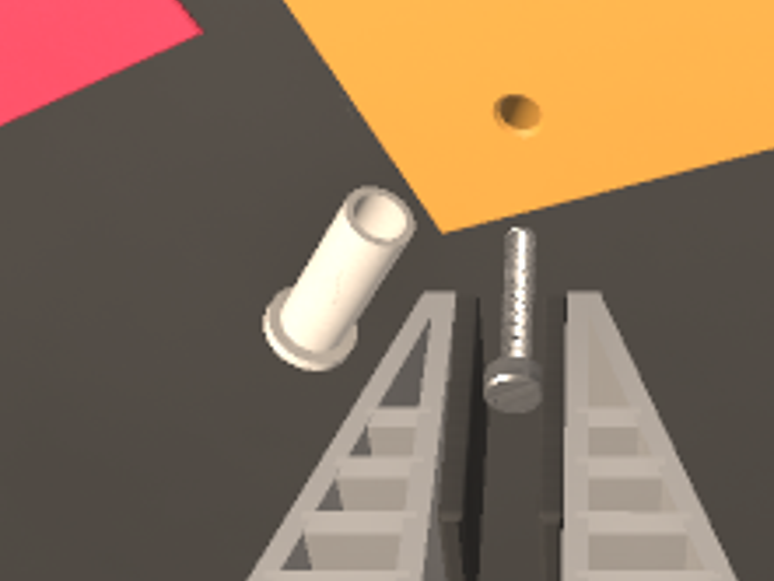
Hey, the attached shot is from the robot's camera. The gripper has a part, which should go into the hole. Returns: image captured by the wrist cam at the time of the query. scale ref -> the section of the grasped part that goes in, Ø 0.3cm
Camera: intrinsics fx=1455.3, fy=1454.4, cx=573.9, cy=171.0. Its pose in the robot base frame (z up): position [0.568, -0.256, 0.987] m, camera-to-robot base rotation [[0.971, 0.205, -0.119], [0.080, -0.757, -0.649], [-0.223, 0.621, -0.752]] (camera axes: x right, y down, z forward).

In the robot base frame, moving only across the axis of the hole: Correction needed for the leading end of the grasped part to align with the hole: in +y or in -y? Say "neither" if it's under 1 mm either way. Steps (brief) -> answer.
Move right ≈ -4.8 mm, along [0.97, -0.23, 0.00]
Move away from the camera ≈ -8.8 mm, along [-0.23, -0.97, 0.00]
y: -4.8 × -0.23 + -8.8 × -0.97 = 9.6 mm
Final answer: +y

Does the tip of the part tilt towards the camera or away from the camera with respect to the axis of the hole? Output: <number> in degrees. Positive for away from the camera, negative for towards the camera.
0

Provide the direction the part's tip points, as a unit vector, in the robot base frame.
[-0.22, 0.06, -0.97]

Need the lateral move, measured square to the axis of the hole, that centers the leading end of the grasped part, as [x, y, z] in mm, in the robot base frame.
[-2.6, 9.6, 0.0]

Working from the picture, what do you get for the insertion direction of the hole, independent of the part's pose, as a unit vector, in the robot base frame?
[0.00, 0.00, -1.00]

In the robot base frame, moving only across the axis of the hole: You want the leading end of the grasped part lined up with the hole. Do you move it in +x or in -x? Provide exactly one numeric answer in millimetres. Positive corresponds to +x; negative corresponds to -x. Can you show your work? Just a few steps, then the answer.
Move right ≈ -4.8 mm, along [0.97, -0.23, 0.00]
Move away from the camera ≈ -8.8 mm, along [-0.23, -0.97, 0.00]
x: -4.8 × 0.97 + -8.8 × -0.23 = -2.6 mm
Final answer: -2.6

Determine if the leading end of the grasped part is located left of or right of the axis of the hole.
Right

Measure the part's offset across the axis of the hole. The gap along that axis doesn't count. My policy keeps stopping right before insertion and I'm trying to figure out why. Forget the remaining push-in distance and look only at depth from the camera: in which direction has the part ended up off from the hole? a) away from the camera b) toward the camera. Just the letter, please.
a

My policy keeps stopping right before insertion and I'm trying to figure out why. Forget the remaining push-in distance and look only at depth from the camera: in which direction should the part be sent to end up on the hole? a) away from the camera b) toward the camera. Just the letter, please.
b
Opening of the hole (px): (518, 116)
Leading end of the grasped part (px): (521, 236)
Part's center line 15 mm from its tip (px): (515, 352)
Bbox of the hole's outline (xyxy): [498, 98, 539, 133]
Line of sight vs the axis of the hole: 40°
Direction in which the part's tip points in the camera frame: [0.01, -0.69, 0.72]

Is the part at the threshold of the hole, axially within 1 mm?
No
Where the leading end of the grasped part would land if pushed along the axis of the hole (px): (537, 192)
